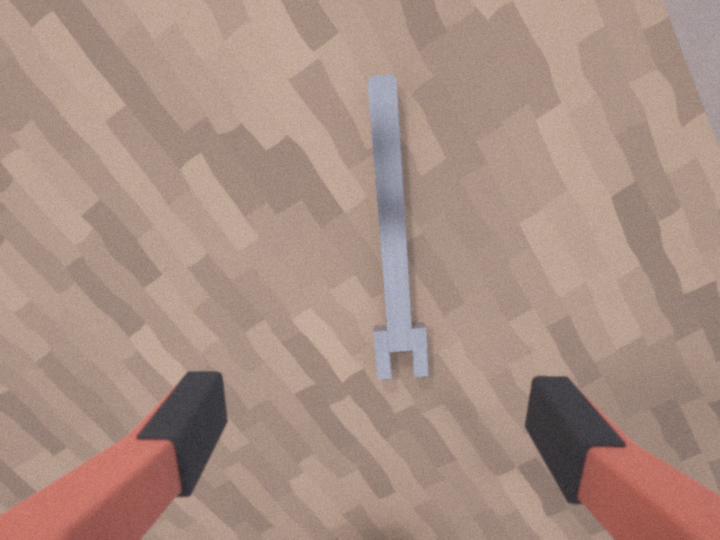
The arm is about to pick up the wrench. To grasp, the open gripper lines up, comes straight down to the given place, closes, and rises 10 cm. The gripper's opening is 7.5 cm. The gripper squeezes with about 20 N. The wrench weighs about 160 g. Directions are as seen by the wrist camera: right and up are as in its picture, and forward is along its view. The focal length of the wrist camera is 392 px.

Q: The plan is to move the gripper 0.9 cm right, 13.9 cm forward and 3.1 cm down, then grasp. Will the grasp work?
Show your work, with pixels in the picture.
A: Open fingertips: [318, 374] and [443, 376]
Their height above the table: 0.4 cm
Way in: clear.
The fingers overlap it by 0.4 cm from their tips.
Width at the pads: 2.9 cm
Once gripped, the pads press on it head-on.
Weight: about 160 g
Center of mass: [394, 255], 7.2 cm horizontally from the middle of where it's gripped
The pads can hold that.
Answer: Yes.
